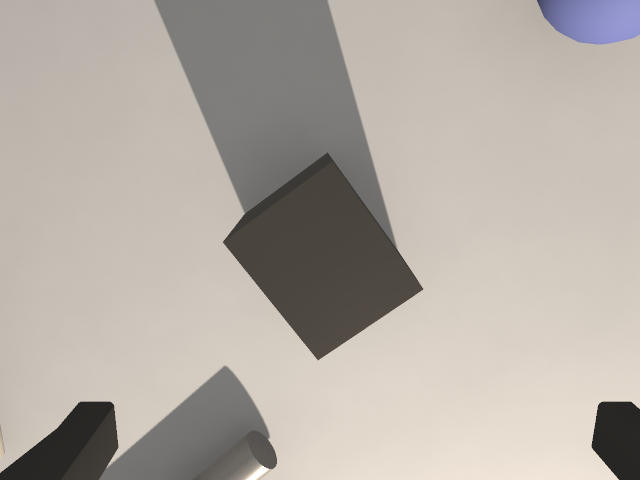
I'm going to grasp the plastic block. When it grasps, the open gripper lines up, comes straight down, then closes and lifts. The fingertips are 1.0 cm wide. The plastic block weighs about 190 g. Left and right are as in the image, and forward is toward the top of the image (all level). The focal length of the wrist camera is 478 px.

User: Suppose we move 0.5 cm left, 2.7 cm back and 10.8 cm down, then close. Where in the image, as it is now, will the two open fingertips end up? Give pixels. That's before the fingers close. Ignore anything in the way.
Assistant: (207, 333) and (442, 334)

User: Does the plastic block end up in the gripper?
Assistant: No

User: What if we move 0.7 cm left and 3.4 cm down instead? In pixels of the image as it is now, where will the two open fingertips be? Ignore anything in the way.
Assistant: (138, 354) and (503, 354)
